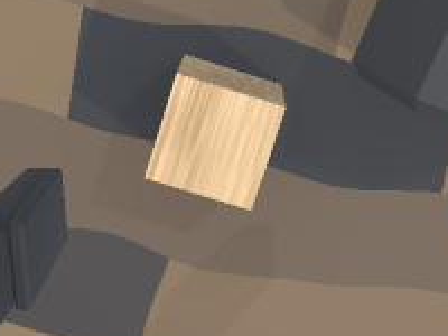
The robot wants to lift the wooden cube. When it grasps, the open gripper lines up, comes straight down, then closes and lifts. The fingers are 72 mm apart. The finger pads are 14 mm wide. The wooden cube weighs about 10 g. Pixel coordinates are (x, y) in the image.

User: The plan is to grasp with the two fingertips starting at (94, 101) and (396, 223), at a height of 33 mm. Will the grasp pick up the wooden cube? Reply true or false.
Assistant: false
